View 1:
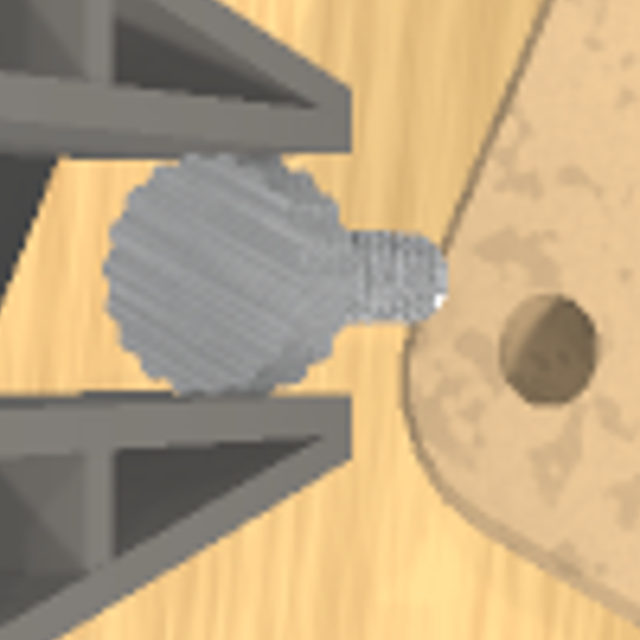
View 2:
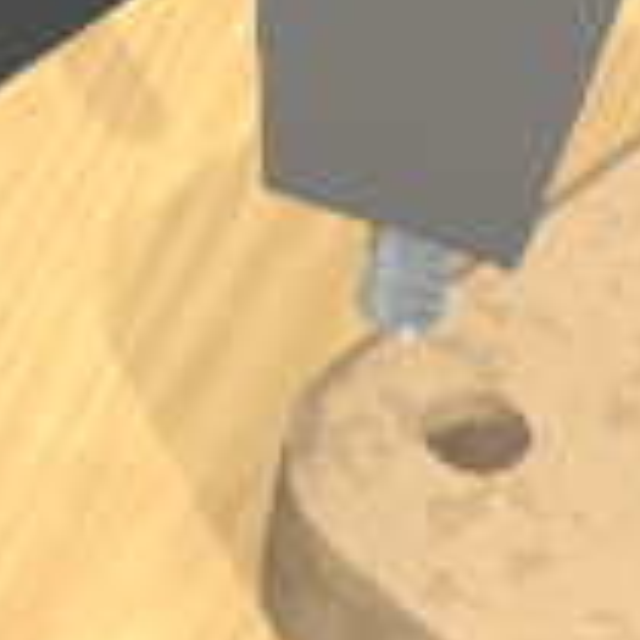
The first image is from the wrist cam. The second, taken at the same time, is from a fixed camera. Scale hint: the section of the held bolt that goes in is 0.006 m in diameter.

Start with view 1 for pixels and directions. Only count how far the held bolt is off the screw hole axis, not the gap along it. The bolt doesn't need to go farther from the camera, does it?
No, it doesn't.
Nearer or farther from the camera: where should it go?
nearer
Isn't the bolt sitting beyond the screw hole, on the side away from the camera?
Yes
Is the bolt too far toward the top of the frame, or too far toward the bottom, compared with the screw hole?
Too far toward the top
